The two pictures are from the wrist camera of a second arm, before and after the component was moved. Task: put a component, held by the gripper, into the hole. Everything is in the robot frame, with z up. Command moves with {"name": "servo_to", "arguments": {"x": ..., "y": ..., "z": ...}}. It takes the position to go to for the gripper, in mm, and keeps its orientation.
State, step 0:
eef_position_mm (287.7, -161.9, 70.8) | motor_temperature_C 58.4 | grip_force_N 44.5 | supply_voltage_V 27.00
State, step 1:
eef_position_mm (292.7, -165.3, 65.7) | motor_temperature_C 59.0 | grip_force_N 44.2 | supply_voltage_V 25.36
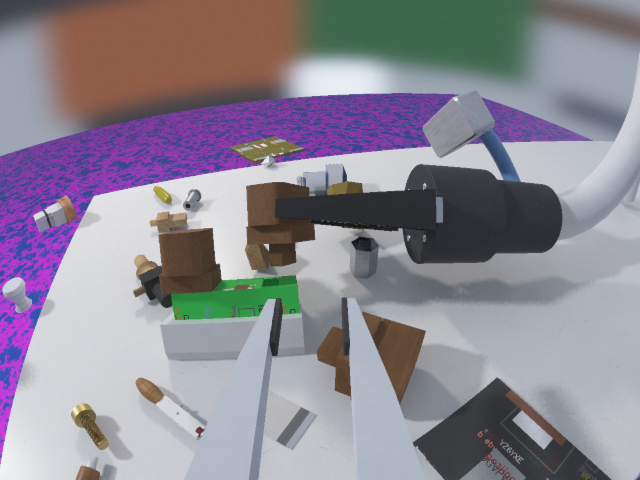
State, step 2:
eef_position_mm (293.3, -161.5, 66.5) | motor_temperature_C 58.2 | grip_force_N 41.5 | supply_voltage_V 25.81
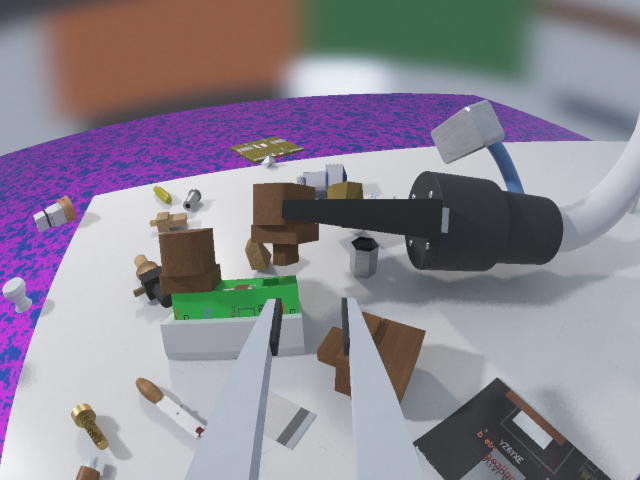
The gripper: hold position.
{"name": "servo_to", "arguments": {"x": 293.3, "y": -161.5, "z": 66.5}}
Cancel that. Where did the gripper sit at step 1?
(292.7, -165.3, 65.7)
